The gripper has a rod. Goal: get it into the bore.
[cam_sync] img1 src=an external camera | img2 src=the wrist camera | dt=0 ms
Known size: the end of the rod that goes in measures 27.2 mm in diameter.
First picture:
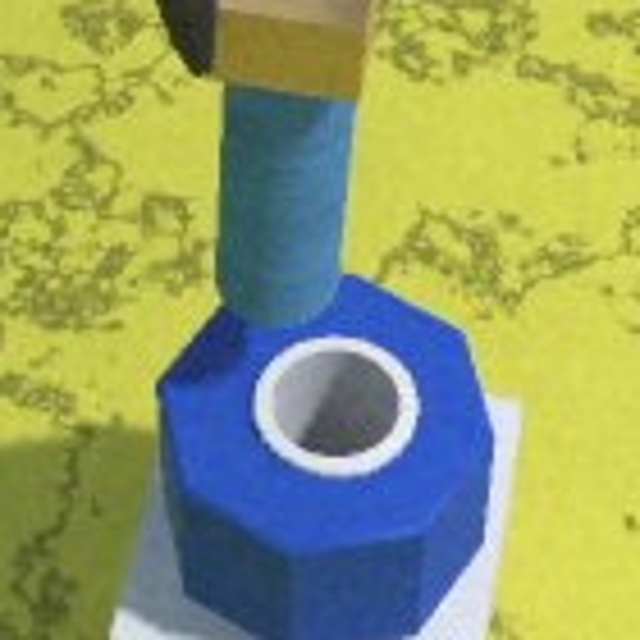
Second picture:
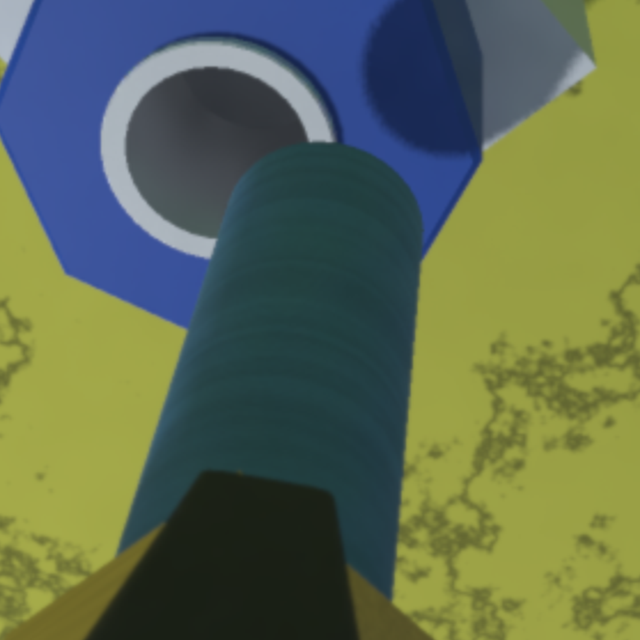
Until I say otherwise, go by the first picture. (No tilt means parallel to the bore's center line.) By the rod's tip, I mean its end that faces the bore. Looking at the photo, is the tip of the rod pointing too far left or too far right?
It's pointing too far left.
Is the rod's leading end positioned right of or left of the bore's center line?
Left
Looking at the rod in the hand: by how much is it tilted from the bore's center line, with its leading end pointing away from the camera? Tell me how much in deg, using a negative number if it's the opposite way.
-2
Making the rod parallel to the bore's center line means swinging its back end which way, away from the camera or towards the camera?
Towards
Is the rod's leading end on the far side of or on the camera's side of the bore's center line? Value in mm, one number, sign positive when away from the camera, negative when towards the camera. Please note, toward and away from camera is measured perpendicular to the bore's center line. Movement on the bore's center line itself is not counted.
14
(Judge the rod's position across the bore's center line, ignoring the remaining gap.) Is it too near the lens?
No
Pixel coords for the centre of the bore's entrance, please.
(335, 402)
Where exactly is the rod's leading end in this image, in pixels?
(276, 283)
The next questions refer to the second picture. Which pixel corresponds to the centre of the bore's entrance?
(217, 155)
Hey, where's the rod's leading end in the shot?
(325, 223)
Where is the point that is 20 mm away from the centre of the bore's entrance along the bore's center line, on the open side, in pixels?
(195, 212)
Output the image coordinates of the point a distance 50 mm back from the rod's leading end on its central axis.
(280, 449)
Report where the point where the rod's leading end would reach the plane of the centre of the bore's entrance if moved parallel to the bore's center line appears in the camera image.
(341, 147)
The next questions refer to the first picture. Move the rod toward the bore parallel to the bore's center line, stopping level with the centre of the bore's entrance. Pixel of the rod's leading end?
(276, 351)
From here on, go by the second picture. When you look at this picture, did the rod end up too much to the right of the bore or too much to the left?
right
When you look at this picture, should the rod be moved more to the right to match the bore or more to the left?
left
